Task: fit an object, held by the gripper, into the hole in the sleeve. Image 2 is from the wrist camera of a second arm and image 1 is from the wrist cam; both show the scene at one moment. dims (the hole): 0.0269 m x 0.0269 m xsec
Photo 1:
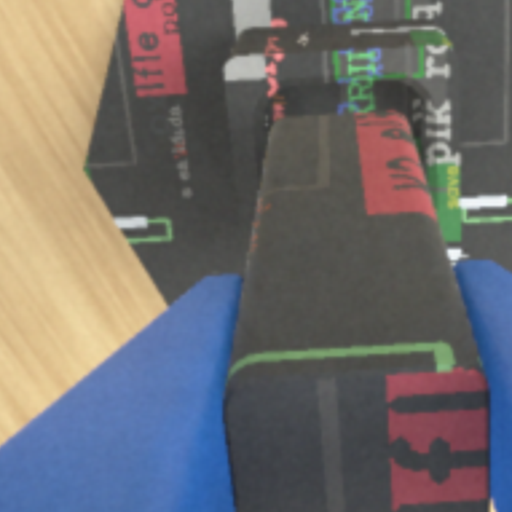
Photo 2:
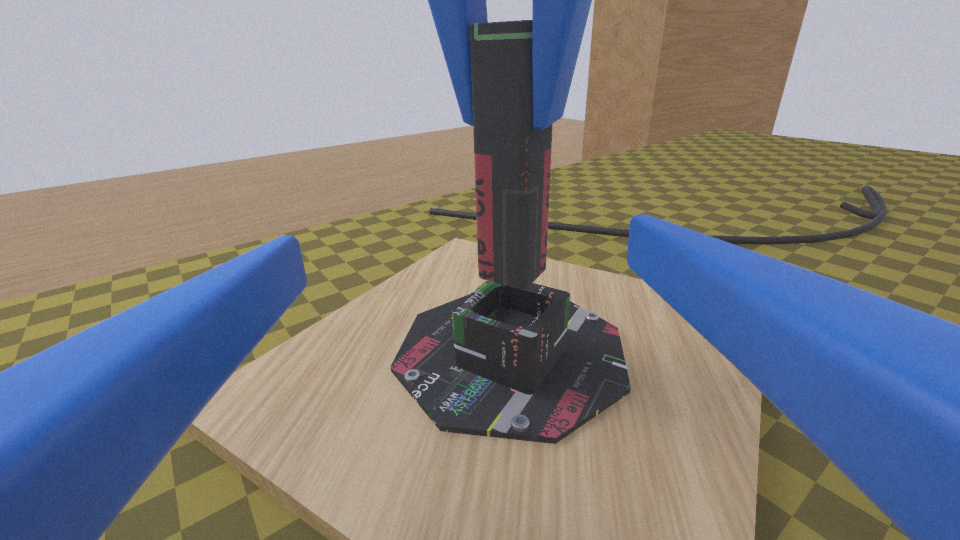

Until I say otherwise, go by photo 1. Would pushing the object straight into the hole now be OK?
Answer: Yes. It's lined up and straight, so push it straight in.
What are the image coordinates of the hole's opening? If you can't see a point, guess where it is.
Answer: (347,166)
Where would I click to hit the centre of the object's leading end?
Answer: (342,182)
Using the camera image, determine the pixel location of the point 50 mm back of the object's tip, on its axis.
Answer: (351,314)
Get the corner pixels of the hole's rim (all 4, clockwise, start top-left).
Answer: (258,89), (426,80), (430,238), (274,247)
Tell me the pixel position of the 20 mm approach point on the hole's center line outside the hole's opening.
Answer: (350,204)
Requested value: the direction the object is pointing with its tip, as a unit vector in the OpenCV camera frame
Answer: [-0.05, -0.46, 0.89]
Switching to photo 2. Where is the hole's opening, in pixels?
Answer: (512,301)
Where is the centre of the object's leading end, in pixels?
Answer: (512,272)
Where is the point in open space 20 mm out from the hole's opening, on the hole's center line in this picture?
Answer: (512,258)
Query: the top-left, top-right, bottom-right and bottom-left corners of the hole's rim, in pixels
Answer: (467,308), (499,280), (555,295), (527,327)
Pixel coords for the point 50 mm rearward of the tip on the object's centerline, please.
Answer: (513,142)
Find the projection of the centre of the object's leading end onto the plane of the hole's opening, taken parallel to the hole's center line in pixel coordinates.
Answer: (512,304)
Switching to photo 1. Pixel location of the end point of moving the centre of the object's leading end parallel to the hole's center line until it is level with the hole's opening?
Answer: (341,156)
